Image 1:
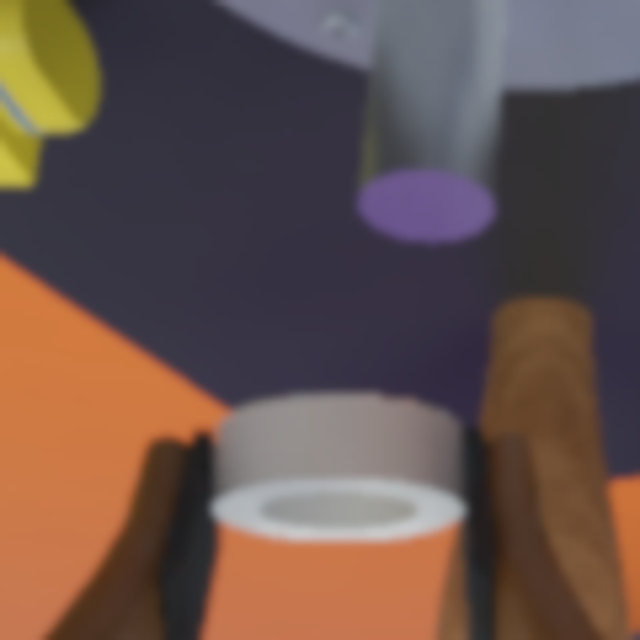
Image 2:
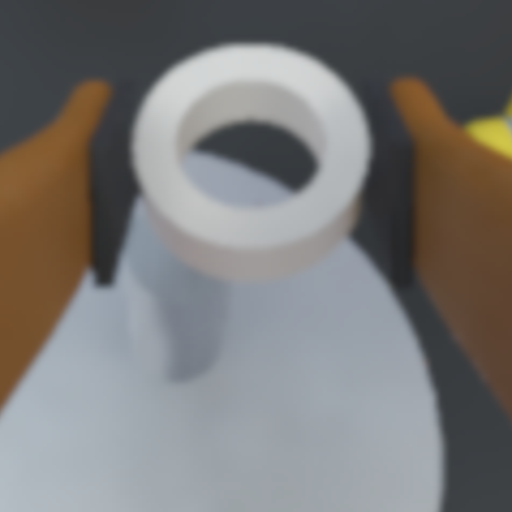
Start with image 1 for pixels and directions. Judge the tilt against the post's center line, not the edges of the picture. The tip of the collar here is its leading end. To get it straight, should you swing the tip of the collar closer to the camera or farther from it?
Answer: farther

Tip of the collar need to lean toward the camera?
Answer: No

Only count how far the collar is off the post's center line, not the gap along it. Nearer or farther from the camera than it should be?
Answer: nearer

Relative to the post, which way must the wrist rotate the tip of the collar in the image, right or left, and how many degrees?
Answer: Right, 4 degrees

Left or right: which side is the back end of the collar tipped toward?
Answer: Right

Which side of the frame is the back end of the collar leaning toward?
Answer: Right

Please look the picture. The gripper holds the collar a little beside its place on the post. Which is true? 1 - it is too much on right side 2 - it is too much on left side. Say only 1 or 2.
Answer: 2

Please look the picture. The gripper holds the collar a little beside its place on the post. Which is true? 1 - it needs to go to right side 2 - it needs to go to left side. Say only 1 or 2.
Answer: 1

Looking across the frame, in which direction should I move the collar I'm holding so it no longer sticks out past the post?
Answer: To the right.
